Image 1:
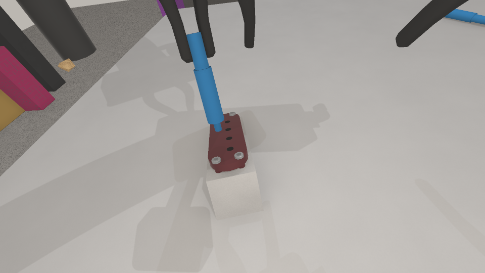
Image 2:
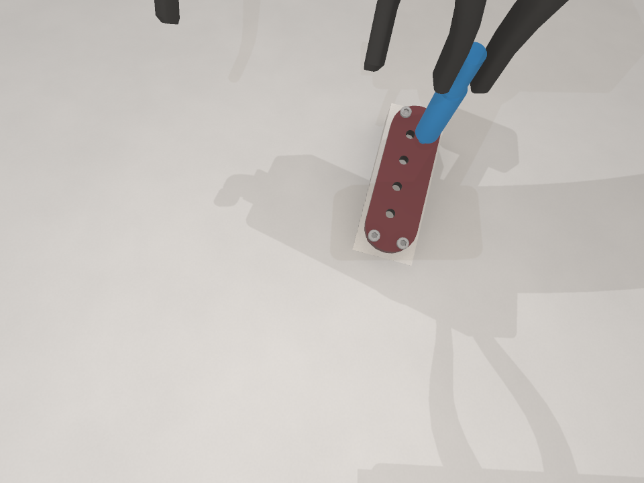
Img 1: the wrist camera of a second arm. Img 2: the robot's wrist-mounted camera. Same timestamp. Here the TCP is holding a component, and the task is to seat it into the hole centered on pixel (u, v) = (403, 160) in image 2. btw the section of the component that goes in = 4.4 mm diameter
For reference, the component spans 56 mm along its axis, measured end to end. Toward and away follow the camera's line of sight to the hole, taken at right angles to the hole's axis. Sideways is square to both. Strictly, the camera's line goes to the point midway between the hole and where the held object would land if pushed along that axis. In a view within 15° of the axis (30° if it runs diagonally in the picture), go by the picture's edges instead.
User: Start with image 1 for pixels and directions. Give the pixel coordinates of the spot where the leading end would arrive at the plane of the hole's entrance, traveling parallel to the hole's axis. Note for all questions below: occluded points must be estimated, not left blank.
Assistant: (222, 144)
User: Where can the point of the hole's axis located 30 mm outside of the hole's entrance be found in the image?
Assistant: (219, 97)
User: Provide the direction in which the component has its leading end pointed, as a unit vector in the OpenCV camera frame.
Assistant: [0.17, 0.86, 0.49]
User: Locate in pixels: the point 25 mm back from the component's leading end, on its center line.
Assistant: (208, 92)
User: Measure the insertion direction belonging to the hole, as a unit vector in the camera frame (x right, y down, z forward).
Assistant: [0.17, 0.86, 0.49]
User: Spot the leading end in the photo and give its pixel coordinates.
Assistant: (218, 130)
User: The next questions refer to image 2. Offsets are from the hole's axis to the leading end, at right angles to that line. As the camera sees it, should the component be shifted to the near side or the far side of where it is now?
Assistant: the near side
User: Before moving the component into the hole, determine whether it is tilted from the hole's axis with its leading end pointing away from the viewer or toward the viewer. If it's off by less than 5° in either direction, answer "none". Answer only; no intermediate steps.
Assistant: none
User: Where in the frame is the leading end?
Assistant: (422, 139)
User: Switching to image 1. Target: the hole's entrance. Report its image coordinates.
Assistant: (229, 138)
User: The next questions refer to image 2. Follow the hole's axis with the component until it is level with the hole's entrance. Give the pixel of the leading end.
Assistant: (416, 149)
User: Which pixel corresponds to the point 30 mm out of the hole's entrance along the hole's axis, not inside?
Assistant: (420, 130)
